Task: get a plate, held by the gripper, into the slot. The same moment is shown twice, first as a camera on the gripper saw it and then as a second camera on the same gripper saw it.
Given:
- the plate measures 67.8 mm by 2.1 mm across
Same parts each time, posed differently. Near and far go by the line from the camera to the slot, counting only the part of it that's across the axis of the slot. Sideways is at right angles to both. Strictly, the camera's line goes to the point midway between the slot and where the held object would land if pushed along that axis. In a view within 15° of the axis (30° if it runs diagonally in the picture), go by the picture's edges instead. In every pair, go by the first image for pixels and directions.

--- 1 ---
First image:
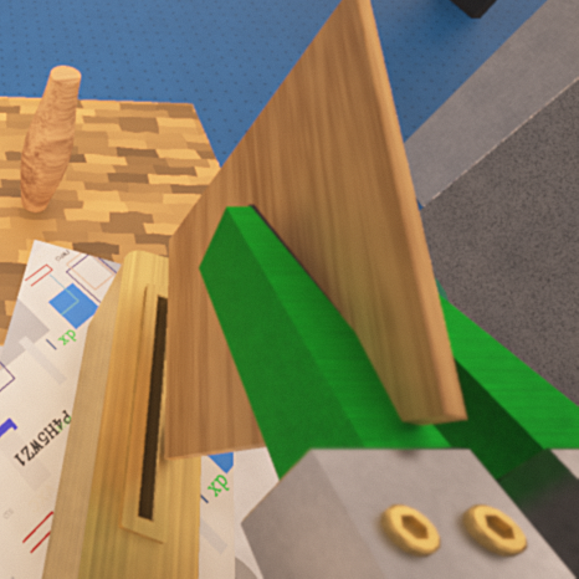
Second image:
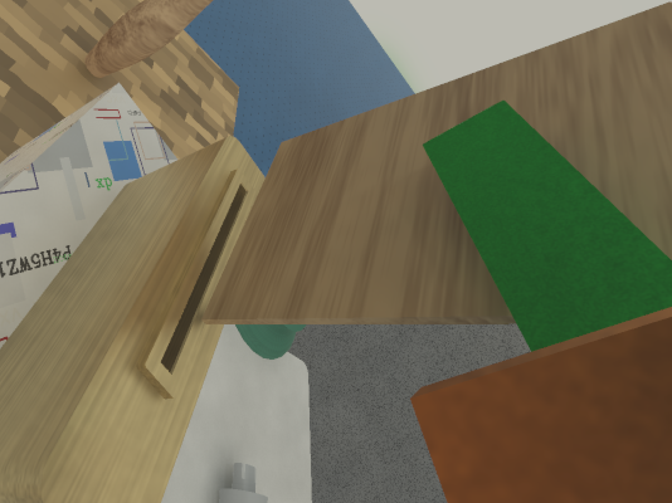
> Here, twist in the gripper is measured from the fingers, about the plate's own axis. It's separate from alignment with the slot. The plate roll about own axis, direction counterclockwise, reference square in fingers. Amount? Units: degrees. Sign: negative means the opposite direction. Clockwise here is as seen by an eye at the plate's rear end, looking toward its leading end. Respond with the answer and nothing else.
-13

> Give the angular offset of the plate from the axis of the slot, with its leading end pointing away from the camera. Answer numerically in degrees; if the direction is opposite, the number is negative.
11

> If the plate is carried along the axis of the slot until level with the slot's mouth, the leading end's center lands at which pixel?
(161,349)

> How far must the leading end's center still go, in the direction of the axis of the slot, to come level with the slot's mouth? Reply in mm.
7.6 mm

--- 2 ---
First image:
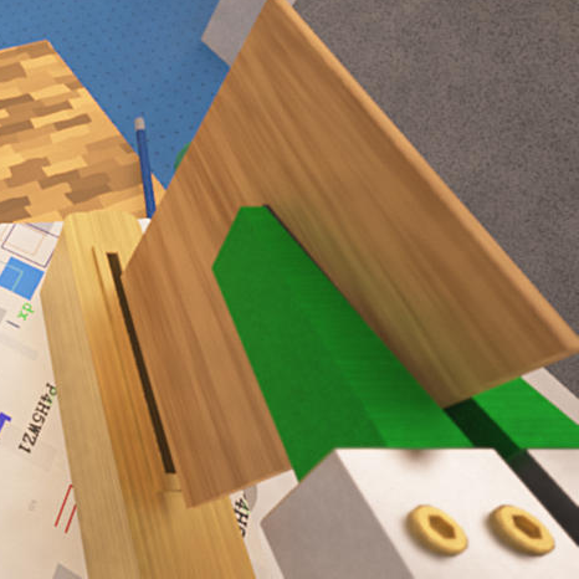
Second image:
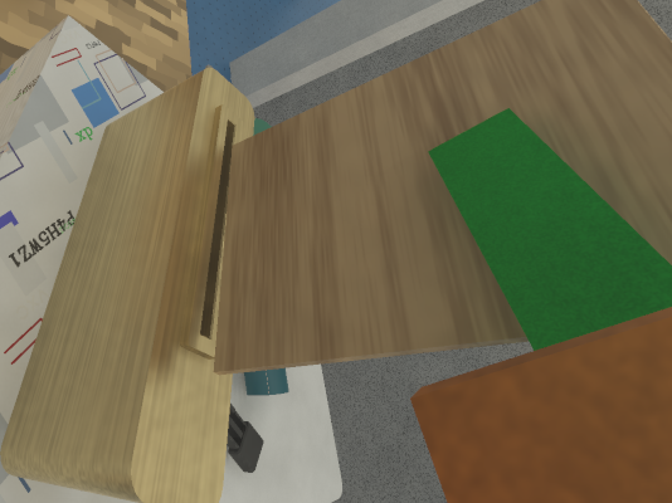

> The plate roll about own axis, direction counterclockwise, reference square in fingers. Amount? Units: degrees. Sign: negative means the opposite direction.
1

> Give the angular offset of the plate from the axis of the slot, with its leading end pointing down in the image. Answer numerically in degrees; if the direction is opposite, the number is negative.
3

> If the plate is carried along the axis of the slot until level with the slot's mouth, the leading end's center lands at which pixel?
(148,379)

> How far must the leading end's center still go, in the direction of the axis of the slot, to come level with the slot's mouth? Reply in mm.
2.8 mm

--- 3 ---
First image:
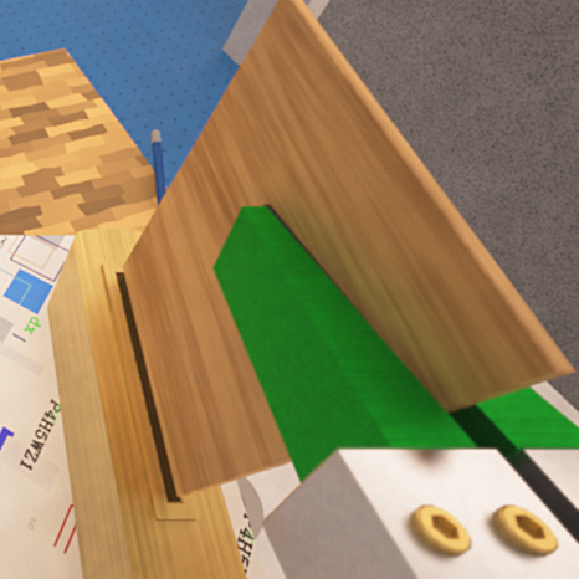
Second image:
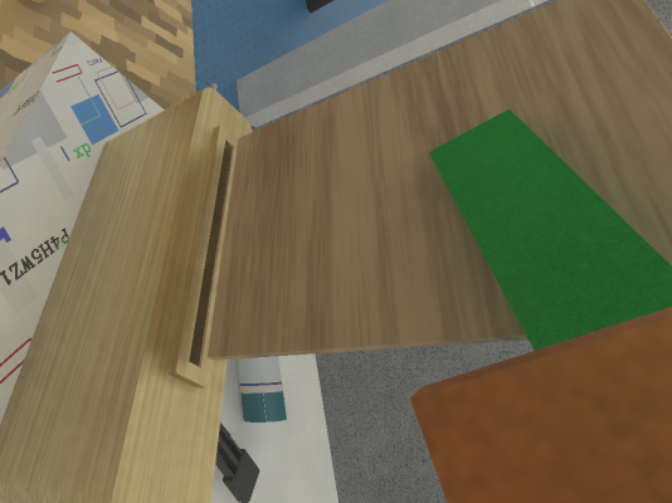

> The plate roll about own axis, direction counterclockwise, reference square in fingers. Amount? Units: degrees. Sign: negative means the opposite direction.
0

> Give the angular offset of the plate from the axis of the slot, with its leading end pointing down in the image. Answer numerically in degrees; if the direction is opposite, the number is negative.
0

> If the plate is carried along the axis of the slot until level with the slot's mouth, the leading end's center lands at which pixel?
(144,371)

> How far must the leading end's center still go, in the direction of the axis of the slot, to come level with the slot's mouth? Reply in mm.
4.4 mm

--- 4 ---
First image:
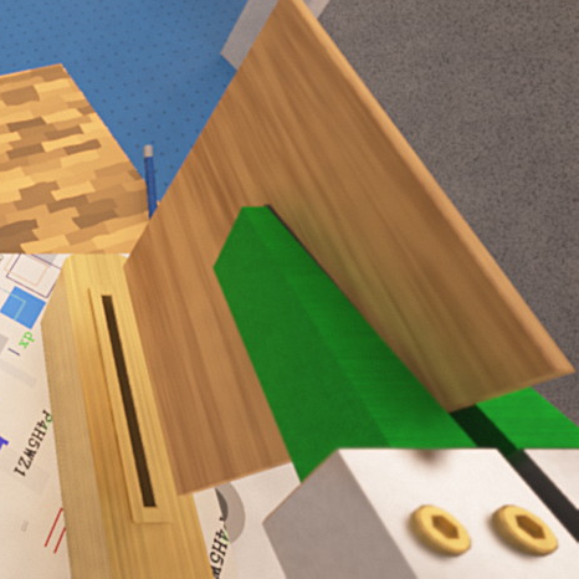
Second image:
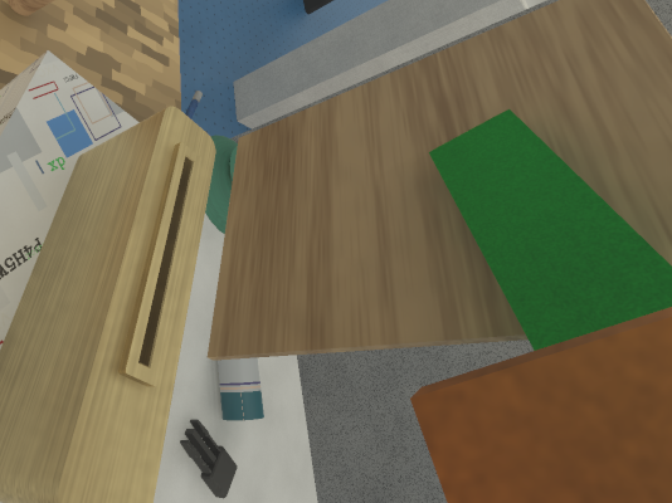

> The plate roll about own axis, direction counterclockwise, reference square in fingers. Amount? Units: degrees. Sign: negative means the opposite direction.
0

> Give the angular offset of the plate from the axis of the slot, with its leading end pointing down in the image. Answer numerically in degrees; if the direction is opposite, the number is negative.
0

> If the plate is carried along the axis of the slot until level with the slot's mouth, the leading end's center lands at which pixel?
(126,389)

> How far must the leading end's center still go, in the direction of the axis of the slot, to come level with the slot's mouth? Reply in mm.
22.8 mm
